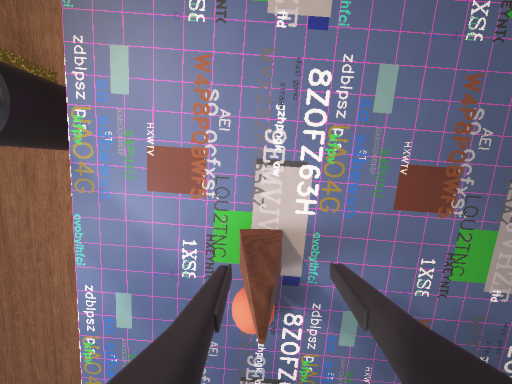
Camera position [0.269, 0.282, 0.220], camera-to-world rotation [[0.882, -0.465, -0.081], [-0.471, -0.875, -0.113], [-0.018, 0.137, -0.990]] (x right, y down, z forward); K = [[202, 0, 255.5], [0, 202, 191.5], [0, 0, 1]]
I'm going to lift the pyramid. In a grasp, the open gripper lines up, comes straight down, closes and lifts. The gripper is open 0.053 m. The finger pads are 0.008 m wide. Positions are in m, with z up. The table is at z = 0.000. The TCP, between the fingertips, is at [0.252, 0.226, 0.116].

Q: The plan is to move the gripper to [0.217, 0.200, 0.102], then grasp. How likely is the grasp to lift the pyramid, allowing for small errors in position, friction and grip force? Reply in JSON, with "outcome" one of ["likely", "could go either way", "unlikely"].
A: {"outcome": "likely"}

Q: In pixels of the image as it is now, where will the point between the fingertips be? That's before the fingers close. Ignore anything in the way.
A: [248, 315]

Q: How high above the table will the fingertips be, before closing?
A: 0.102 m

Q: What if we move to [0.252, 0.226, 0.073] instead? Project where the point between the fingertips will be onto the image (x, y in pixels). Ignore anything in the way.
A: [274, 240]

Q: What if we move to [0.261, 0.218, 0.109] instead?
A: [299, 268]

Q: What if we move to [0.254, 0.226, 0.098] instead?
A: [280, 253]

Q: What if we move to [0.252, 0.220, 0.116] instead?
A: [285, 278]
